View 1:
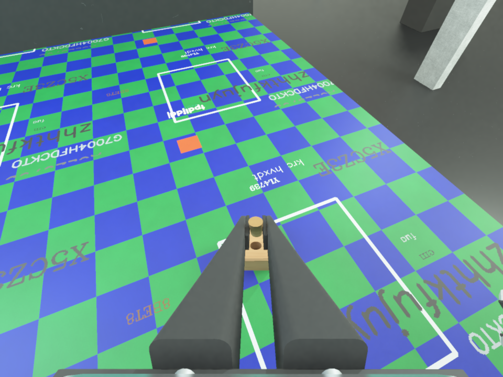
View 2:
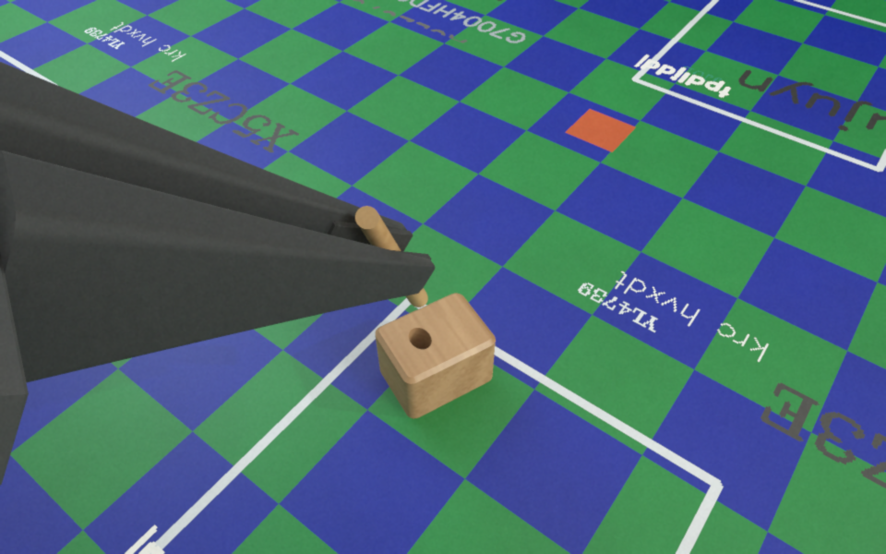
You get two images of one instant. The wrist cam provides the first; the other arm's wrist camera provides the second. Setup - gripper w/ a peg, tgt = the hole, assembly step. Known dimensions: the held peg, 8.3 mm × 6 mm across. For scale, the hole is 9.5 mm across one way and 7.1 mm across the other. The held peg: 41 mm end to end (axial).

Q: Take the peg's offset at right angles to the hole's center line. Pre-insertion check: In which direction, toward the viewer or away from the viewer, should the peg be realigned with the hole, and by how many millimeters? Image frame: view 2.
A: Away from the viewer, 0.8 mm
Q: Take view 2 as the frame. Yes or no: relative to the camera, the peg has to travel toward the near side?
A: No
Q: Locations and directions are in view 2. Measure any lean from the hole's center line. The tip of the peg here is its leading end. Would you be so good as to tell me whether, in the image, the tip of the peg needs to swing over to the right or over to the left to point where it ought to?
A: It needs to swing 16° over to the left.
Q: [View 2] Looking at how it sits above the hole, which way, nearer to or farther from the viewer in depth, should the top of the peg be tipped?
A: Away from the viewer
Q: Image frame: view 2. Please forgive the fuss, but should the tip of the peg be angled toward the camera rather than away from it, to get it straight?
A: Yes
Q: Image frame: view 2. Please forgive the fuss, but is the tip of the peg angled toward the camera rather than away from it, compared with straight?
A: No
